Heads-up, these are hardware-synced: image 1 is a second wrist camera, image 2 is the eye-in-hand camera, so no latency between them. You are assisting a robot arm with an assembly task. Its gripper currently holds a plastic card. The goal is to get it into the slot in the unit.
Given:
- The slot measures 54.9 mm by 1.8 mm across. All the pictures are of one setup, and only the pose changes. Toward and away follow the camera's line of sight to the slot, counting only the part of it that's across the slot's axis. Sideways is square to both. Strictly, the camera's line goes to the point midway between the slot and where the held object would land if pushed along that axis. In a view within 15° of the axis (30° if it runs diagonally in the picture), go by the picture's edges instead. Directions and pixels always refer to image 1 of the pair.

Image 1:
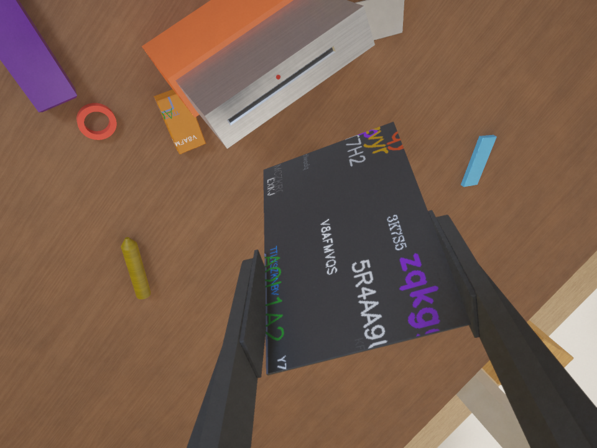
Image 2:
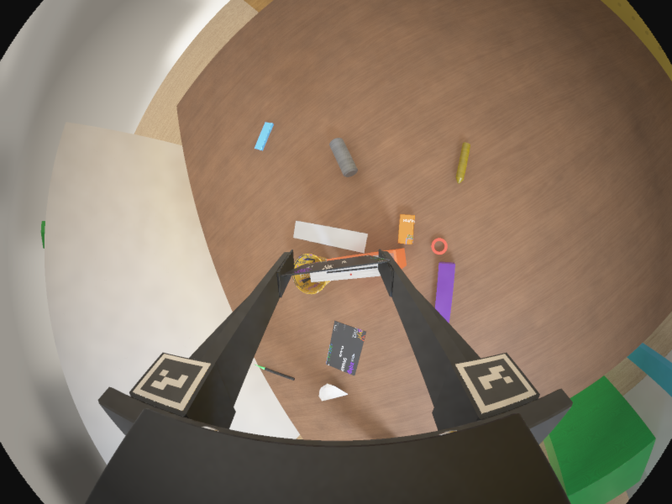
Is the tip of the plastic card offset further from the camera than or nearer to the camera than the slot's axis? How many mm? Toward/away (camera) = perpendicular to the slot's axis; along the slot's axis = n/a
10.1 mm further

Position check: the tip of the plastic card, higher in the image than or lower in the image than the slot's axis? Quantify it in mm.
8.5 mm lower

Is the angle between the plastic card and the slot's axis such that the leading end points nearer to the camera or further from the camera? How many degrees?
11° further
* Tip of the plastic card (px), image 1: [326, 147]
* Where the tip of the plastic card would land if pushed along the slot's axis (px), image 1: [286, 113]

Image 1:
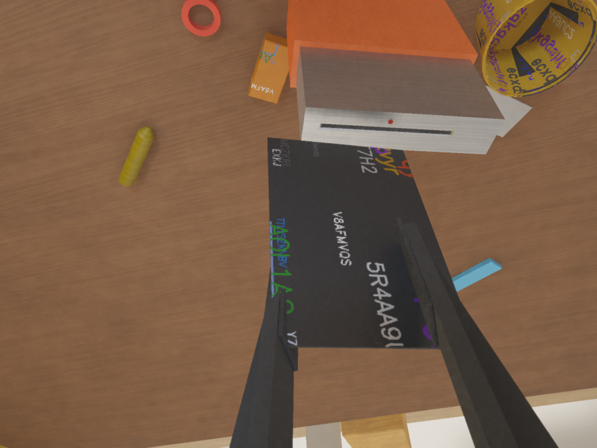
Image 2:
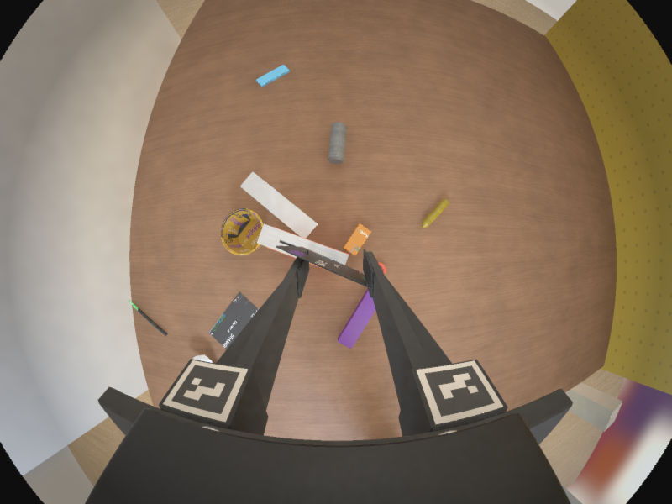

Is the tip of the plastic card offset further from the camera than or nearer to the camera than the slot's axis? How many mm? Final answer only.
7.9 mm nearer

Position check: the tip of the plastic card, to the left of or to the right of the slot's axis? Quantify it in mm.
20.7 mm left

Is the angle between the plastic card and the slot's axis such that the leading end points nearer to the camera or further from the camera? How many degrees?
3° further
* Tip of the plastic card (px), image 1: [336, 144]
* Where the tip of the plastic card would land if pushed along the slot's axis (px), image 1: [334, 128]

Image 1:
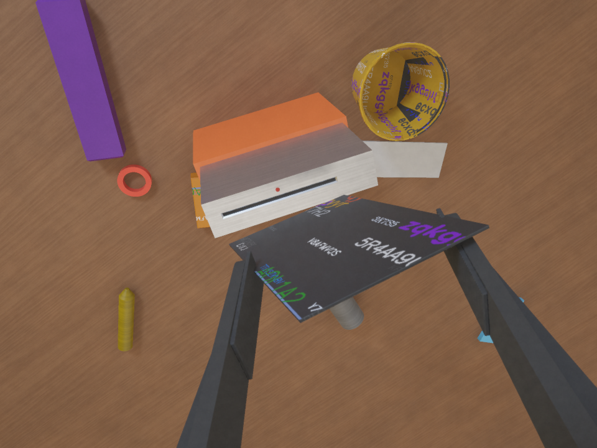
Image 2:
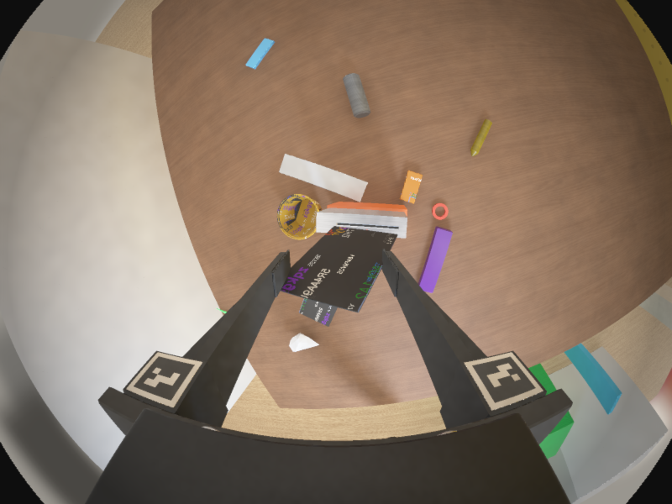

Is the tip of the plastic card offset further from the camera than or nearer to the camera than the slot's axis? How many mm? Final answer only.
0.1 mm further

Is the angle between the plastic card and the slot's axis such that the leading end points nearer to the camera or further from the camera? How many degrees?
15° further
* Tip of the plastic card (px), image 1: [288, 219]
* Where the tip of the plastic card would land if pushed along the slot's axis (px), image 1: [280, 197]

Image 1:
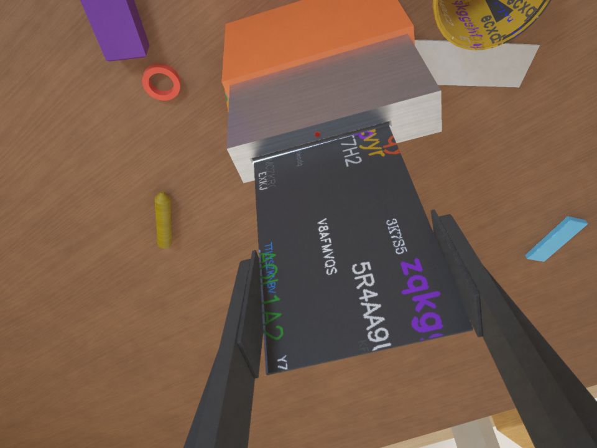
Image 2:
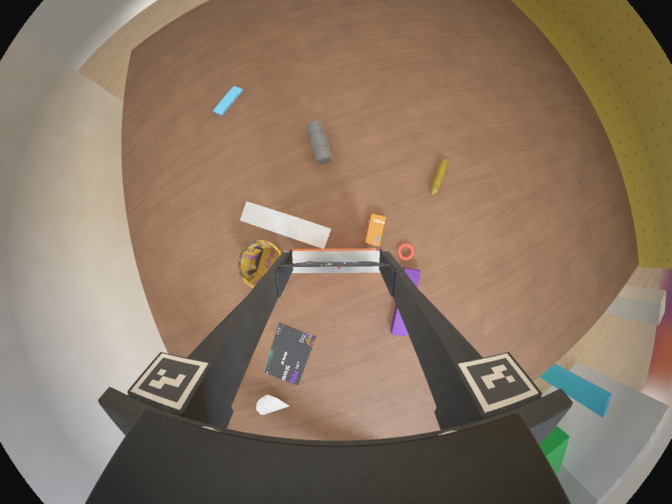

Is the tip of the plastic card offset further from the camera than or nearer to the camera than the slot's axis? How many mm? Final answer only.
0.4 mm further

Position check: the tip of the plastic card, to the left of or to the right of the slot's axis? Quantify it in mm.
0.0 mm

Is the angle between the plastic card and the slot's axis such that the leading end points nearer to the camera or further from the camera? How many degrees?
1° nearer
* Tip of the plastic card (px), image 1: [320, 144]
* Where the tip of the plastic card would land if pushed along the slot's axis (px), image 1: [320, 143]
